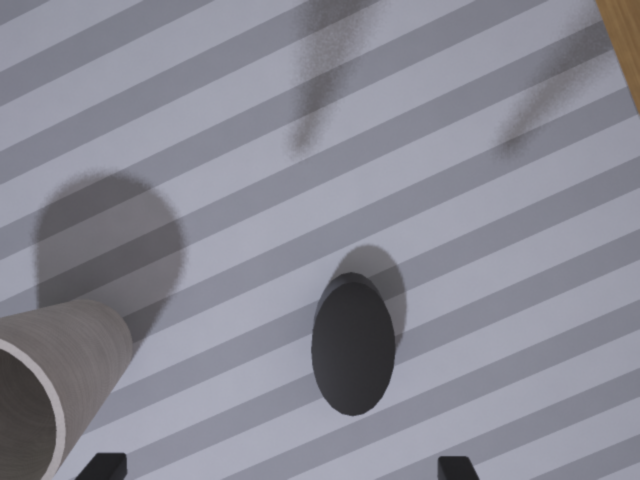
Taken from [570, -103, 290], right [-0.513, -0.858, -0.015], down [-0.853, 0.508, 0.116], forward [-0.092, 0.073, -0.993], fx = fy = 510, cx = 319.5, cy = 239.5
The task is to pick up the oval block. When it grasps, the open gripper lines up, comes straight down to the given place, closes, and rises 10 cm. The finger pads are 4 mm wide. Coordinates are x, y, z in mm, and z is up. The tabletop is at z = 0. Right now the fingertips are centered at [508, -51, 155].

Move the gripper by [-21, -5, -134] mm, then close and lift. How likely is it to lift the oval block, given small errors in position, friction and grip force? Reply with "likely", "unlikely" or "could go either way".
likely

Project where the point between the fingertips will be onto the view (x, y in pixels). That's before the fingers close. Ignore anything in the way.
[331, 356]

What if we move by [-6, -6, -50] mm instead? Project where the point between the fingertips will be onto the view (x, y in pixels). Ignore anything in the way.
[314, 398]
